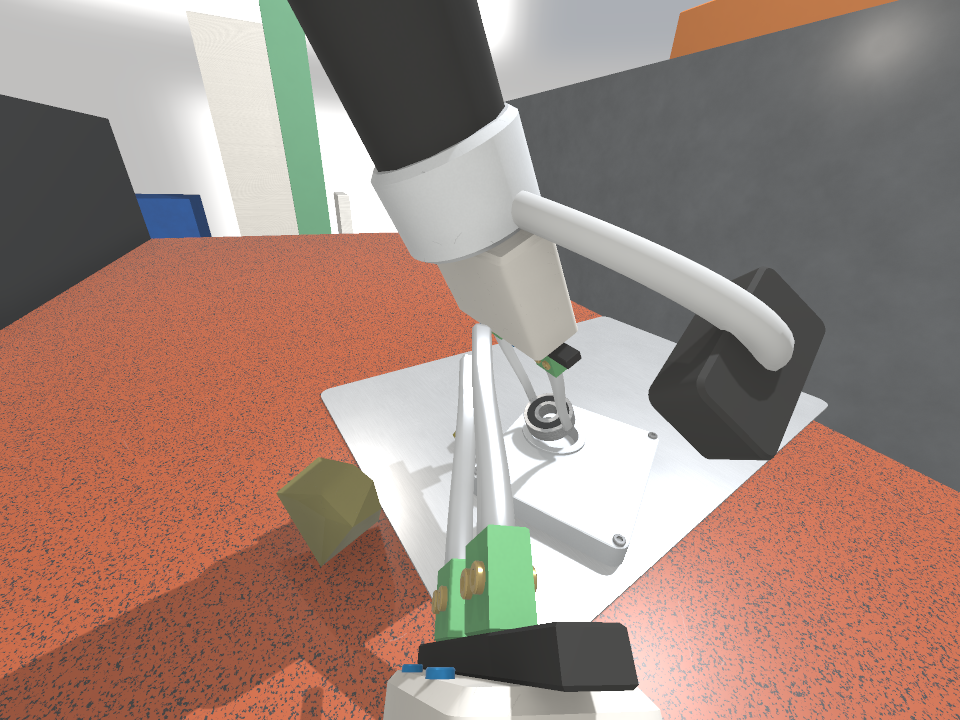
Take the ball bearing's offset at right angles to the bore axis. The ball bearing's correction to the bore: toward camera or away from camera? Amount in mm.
Away from camera, 3.9 mm.
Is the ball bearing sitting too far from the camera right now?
No
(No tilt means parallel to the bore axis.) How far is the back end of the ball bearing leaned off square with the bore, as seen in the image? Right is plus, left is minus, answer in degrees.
-16°
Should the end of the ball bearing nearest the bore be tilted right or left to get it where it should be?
left
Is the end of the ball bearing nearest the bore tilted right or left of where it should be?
right
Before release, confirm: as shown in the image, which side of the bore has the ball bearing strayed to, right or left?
Left
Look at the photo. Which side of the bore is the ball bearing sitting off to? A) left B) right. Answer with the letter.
A
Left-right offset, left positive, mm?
3.9 mm
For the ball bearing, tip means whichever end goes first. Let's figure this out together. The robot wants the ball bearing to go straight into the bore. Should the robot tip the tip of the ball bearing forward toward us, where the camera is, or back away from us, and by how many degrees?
Forward toward us, 20 degrees.
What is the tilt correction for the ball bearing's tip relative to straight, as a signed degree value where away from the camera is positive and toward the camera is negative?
-20°
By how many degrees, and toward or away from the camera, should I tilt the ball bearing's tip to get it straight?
20 degrees, toward the camera.
